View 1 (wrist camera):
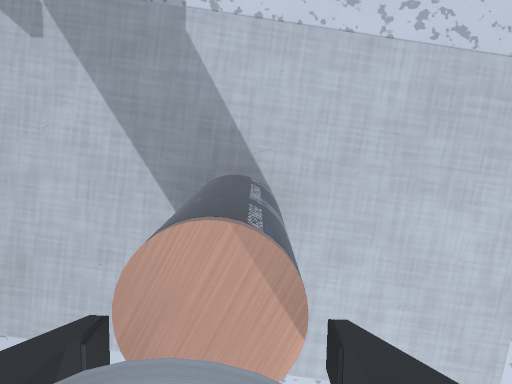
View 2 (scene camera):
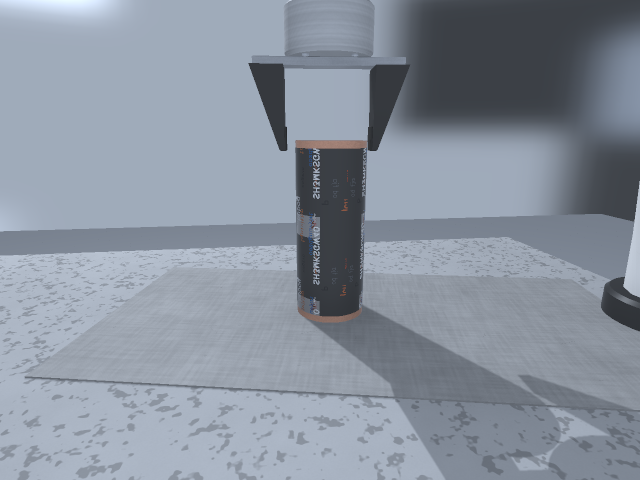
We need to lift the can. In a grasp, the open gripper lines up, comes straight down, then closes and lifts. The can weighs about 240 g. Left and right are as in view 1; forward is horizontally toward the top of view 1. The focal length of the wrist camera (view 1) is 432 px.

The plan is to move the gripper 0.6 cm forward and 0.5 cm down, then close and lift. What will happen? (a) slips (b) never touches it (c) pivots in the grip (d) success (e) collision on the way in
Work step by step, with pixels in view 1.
Open fingertips: [112, 312] and [323, 316]
Their height above the table: 12.1 cm
Way in: clear.
The fingers overlap it by 1.3 cm from their tips.
Width at the pads: 5.2 cm
Once gripped, the pads press on it head-on.
Weight: about 240 g
Center of mass: [227, 250], 0.5 cm horizontally from the middle of where it's gripped
The pads can hold that.
Answer: d

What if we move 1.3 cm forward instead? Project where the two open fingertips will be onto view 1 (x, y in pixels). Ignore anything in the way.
[107, 297] and [327, 301]

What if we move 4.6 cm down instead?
[149, 285] and [307, 288]

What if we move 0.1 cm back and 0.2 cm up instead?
[107, 347] and [327, 351]

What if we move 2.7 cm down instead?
[135, 304] and [314, 307]
